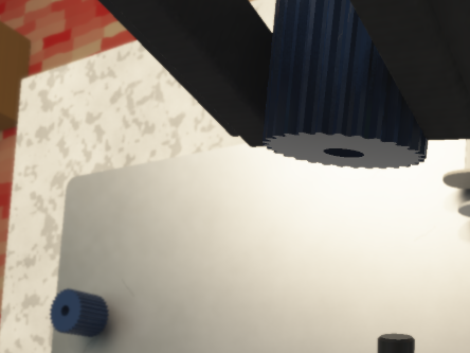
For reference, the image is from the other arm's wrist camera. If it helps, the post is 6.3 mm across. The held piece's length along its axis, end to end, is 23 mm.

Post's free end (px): (396, 336)
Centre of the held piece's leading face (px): (343, 153)
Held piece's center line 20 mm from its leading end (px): (356, 30)
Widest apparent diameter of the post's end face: 32 px
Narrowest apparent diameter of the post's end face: 6 px
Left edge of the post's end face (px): (380, 336)
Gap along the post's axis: 30.5 mm
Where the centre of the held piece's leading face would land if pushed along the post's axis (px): (341, 330)
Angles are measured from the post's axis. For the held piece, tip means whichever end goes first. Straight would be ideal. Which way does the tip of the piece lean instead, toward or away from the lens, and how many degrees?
Toward the lens, 5.1°
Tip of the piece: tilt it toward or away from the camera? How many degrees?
Away, 5.1°
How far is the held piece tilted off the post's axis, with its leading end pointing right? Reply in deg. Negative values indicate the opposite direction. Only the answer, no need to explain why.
-5.4
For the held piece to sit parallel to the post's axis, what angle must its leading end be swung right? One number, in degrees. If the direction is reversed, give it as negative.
5.4
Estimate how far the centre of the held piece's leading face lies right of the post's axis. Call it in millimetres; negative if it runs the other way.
-9.4
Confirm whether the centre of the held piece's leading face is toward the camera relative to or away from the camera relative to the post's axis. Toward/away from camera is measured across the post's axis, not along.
Away
